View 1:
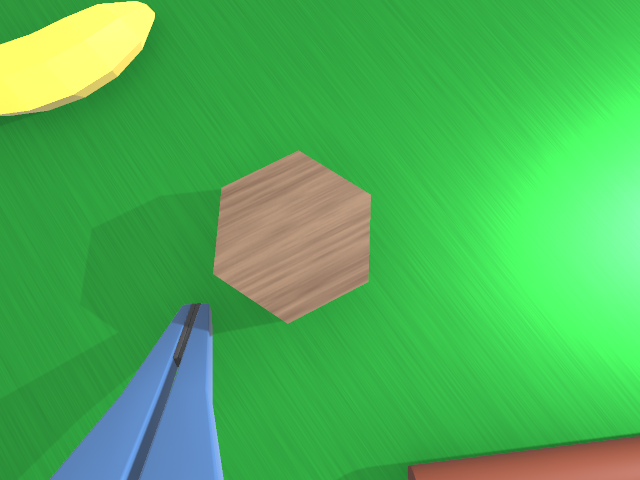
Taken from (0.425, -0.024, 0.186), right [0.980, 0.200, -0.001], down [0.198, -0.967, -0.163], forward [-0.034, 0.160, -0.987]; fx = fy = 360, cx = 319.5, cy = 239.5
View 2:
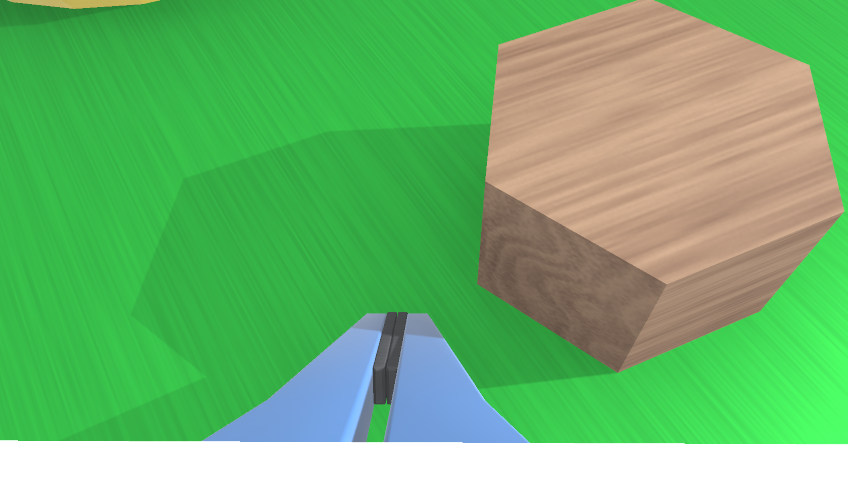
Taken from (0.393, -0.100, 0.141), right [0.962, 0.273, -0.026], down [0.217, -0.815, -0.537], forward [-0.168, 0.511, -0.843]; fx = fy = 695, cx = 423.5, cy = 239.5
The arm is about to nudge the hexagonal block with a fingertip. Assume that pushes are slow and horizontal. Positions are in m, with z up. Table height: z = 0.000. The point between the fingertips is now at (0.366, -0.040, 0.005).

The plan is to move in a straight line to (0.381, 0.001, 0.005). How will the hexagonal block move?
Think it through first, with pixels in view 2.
The push goes from (397, 326) to (505, 191).
In view 2, it goes mostly up.
The center of mass is at (632, 181). Projected to the push's height, it's at (618, 219).
The push's line passes left of the center of mass.
Pushing up, left of the center of mass, turns it clockwise.
Answer: It slides, and turns clockwise by about 20° (seen from above).
